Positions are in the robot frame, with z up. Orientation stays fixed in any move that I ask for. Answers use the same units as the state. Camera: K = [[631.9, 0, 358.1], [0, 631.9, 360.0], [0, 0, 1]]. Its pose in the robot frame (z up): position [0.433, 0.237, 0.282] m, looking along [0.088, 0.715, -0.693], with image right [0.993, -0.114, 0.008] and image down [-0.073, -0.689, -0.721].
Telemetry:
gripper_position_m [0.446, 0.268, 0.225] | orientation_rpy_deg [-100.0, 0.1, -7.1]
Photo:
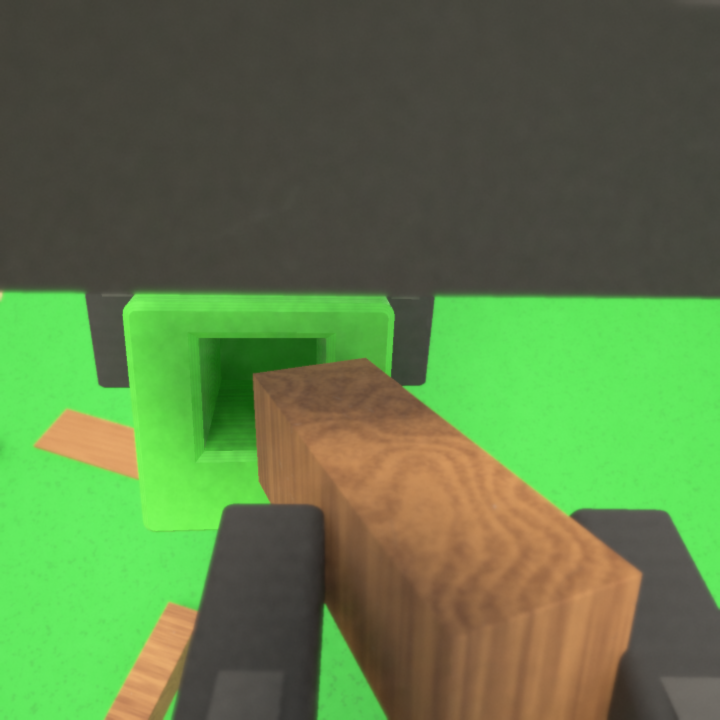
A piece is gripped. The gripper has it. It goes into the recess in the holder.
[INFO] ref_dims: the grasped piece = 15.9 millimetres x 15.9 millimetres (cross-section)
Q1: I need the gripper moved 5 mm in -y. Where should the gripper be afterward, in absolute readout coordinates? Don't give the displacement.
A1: [0.446, 0.263, 0.225]

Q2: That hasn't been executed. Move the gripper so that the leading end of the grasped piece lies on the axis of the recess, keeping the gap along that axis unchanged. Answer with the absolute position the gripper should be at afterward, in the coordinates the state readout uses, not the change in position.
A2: [0.439, 0.268, 0.226]
